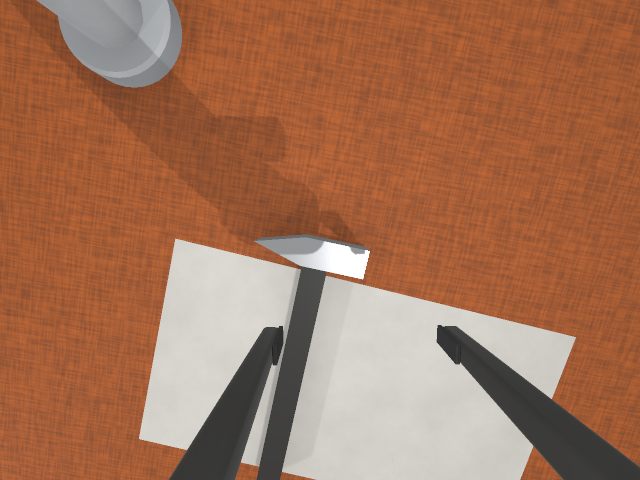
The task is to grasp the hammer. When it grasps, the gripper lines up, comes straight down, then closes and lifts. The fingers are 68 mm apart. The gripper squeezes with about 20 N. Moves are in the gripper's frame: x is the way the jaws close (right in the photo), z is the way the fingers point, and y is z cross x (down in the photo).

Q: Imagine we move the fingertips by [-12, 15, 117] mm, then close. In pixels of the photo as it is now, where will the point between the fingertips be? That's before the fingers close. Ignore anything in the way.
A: [327, 287]

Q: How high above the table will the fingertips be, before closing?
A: 16 mm

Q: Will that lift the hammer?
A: Yes.

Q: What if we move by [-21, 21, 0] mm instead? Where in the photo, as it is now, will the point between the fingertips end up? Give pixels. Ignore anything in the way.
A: [312, 378]

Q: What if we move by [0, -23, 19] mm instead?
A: [354, 271]

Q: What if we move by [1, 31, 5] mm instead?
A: [359, 390]

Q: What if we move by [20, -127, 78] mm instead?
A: [374, 102]
